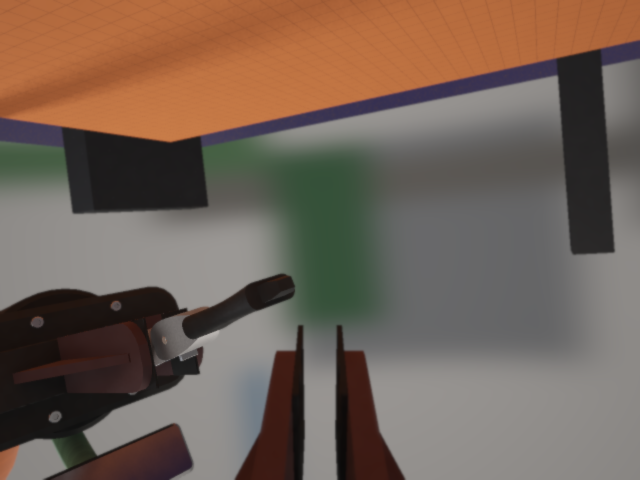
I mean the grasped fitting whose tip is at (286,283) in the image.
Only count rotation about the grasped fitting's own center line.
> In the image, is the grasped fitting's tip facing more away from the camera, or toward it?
toward
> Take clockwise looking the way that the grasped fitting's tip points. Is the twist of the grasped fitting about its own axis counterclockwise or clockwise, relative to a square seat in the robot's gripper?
clockwise
